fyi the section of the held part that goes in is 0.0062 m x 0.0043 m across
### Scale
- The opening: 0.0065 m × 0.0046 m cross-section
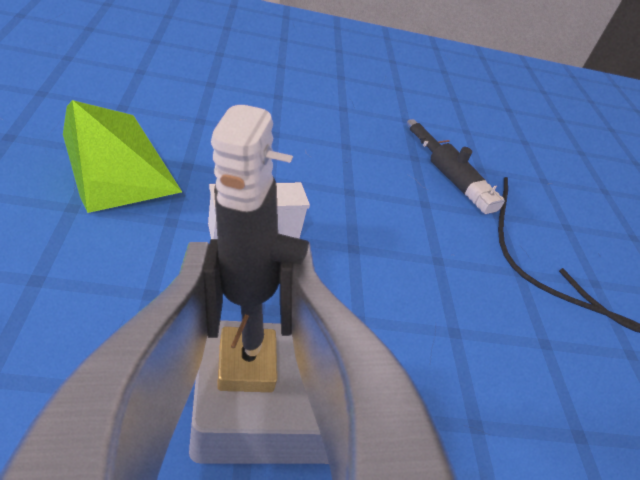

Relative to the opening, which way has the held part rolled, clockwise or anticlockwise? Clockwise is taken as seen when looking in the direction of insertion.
Clockwise
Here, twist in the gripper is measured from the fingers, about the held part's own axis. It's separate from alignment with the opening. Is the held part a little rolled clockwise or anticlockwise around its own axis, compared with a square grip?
Clockwise
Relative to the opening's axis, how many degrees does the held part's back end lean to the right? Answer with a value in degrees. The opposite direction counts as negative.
-7.7
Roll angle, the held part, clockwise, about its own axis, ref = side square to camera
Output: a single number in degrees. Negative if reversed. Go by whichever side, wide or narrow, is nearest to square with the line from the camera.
22.1
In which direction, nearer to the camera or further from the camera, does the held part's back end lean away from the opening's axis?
Nearer
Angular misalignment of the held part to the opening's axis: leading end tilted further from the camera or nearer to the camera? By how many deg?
4.6° further
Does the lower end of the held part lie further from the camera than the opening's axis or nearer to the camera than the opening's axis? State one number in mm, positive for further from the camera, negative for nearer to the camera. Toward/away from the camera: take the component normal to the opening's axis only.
-1
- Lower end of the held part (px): x=253, y=347
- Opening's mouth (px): x=248, y=352
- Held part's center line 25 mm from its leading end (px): x=251, y=298
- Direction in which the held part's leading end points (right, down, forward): [-0.07, 0.67, 0.74]
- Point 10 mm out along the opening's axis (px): x=252, y=333
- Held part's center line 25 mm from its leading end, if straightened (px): x=265, y=294
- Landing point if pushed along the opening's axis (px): x=252, y=355
